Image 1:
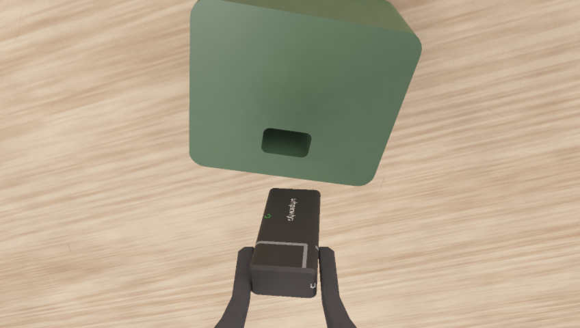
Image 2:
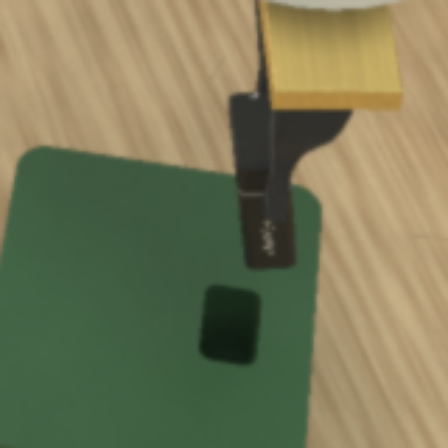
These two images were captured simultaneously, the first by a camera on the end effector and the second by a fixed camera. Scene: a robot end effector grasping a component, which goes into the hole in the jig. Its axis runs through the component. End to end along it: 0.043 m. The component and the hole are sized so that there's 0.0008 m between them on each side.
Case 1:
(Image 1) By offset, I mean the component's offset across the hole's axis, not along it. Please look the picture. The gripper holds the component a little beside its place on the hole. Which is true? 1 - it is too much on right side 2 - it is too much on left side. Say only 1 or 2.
1
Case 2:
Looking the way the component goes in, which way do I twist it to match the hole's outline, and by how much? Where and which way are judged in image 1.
Clockwise, 9.8°
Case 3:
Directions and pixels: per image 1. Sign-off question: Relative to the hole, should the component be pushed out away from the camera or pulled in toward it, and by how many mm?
In toward the camera, 5.5 mm
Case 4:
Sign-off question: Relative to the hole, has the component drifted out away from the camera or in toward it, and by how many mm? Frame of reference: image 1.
Out away from the camera, 5.5 mm
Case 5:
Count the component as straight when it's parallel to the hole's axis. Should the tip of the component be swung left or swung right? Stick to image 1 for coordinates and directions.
It should be swung left.
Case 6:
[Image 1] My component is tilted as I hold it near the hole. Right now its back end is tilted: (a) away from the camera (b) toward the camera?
b
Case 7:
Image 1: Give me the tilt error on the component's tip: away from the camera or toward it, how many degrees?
Away from the camera, 9.1°
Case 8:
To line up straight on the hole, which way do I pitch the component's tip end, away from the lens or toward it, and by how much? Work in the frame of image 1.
Toward the lens, 9.1°
